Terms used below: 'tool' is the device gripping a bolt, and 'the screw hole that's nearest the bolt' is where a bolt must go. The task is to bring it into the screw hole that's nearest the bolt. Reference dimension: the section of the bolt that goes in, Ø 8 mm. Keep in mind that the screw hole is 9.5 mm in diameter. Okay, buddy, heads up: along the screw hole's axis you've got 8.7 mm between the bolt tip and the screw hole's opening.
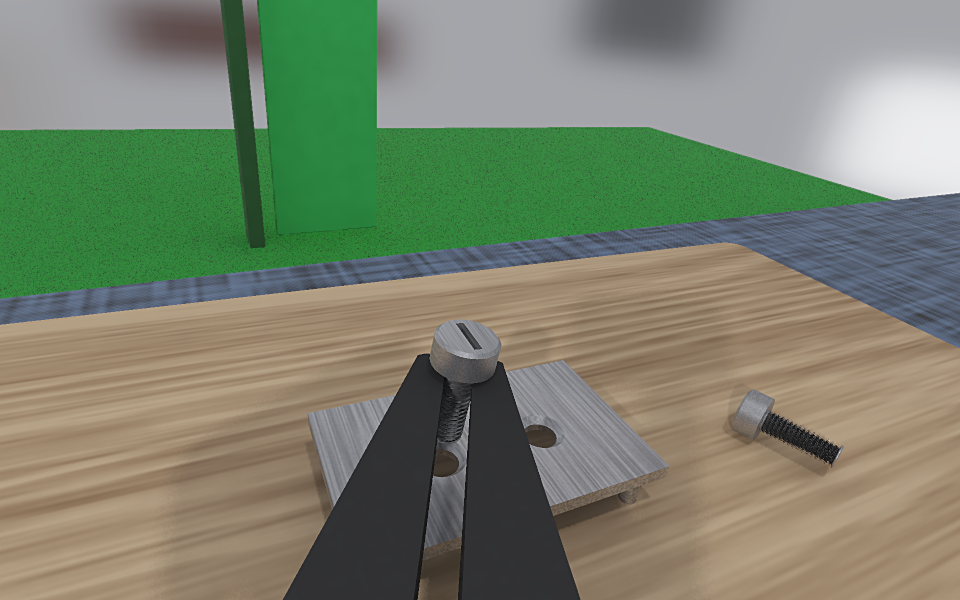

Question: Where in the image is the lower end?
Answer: [445, 433]
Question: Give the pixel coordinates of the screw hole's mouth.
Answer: [441, 457]
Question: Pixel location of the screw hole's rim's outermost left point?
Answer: [422, 455]
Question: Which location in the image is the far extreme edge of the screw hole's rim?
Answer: [442, 444]
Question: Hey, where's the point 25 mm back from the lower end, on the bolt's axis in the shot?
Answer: [465, 349]
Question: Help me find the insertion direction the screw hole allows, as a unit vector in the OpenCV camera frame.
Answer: [-0.09, 0.88, 0.46]
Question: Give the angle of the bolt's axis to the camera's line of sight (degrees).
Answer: 48°
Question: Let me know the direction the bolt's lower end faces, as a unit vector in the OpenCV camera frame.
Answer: [-0.20, 0.87, 0.45]
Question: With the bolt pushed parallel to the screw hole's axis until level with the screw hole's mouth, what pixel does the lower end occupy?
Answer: [443, 459]
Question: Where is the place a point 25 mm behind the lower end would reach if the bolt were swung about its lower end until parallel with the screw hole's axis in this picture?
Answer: [453, 348]
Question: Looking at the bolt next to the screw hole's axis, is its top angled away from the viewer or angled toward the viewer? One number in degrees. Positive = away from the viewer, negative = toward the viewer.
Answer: 0
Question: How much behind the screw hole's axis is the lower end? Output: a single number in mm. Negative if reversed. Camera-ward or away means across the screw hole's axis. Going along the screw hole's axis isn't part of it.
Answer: -0.7
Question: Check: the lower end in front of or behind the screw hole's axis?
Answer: in front
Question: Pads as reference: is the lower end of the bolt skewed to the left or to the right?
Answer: left
